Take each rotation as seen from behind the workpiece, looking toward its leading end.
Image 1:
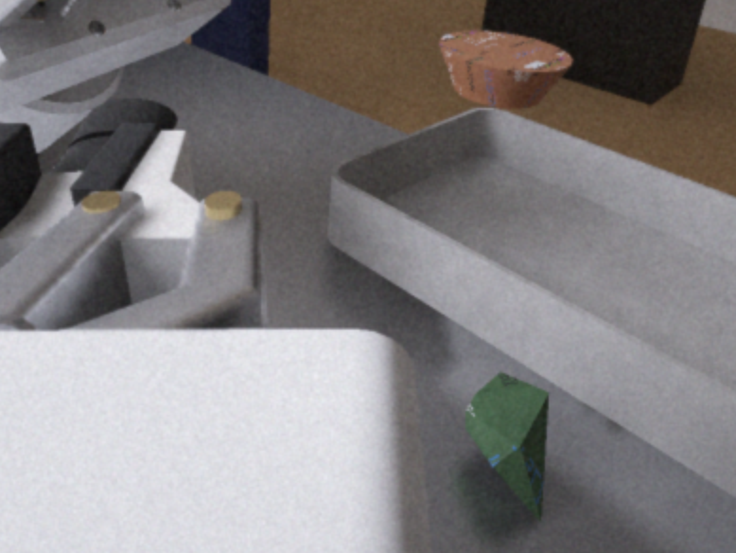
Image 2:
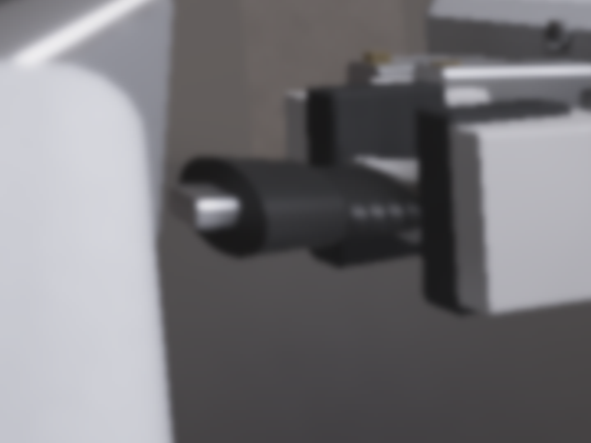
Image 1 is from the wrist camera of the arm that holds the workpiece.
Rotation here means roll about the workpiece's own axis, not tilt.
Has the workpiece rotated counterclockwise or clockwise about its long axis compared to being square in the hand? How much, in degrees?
counterclockwise, 5°

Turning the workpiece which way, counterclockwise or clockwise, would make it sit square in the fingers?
clockwise

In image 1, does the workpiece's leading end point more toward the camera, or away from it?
away
